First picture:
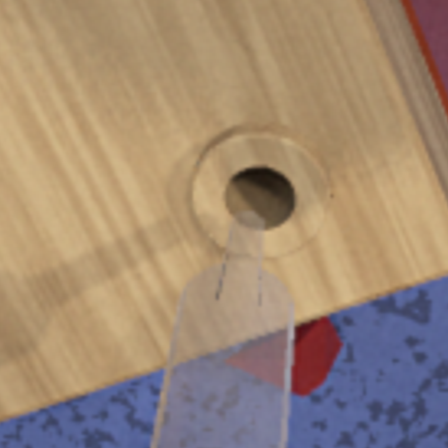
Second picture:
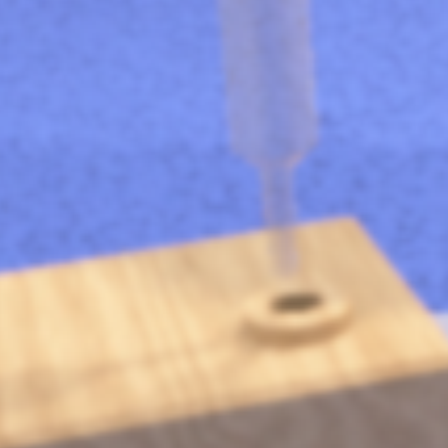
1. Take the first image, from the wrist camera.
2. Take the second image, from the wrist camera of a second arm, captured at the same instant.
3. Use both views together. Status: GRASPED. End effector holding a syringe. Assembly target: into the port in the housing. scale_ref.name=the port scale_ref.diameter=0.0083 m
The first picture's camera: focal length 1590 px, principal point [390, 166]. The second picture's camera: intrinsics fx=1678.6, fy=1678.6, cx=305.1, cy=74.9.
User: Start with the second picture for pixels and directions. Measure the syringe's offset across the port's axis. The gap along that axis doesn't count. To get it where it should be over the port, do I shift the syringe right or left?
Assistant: right

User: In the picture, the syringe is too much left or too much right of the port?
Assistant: Too much left

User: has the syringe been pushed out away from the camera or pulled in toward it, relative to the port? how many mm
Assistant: pulled in toward the camera, 0.7 mm

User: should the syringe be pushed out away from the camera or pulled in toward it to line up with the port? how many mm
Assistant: pushed out away from the camera, 0.7 mm
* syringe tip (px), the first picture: [247, 225]
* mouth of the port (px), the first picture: [260, 198]
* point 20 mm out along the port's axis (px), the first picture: [243, 286]
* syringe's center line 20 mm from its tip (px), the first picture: [235, 318]
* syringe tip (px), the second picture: [284, 274]
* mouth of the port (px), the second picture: [295, 303]
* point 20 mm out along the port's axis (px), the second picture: [281, 170]
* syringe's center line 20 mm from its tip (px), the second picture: [273, 139]
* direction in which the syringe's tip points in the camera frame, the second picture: [0.07, 0.97, 0.25]
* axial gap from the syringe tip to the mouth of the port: 4.8 mm
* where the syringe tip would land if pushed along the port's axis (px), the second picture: [287, 305]
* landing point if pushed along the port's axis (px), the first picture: [251, 205]
